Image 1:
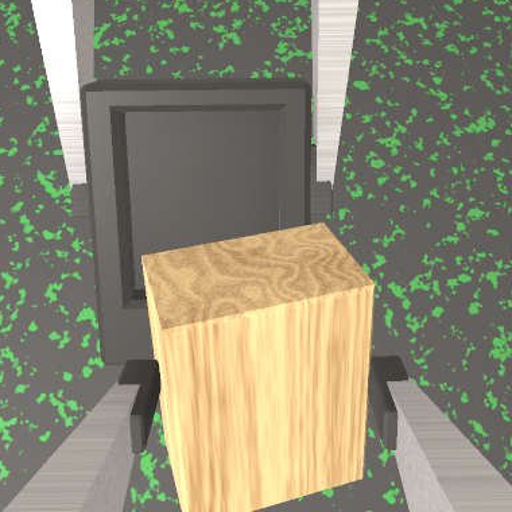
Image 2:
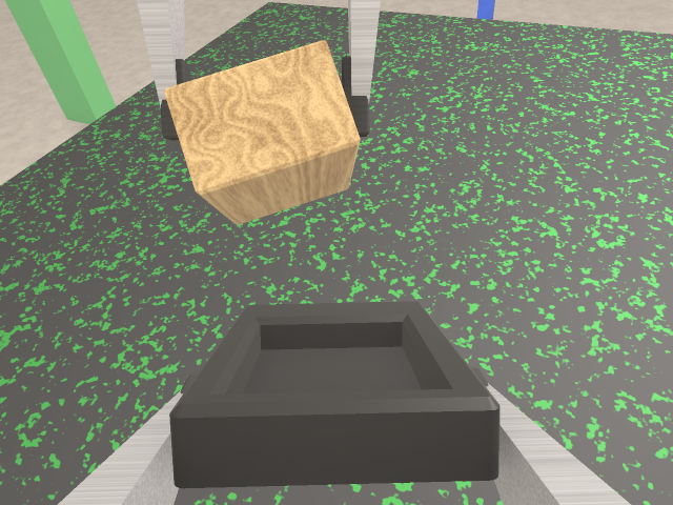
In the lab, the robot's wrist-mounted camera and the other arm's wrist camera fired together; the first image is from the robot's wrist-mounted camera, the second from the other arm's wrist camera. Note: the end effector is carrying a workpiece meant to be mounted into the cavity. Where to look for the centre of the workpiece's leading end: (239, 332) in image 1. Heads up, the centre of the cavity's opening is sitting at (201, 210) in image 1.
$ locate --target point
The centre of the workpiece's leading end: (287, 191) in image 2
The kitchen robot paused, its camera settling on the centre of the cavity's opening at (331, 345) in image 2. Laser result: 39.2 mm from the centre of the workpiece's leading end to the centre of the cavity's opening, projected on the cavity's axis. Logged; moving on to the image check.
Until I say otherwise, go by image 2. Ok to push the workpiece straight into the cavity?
No. Swing the workpiece's tail end 17° to the right and 13° nearer to the camera, pivoting on its leading end. Turn it 3° clockwise, as seen from its tail end. Move the workpiece 11 mm to the right and 19 mm nearer to the camera. Then push it straight in.
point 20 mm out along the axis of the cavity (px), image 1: (195, 232)
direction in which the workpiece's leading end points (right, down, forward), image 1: [-0.30, -0.41, 0.86]
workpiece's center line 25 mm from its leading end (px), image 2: (260, 109)
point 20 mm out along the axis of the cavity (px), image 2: (329, 268)
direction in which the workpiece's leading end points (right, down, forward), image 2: [0.32, 0.95, -0.07]
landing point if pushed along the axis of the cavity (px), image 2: (292, 326)
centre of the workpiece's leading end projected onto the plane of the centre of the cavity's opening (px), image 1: (243, 271)
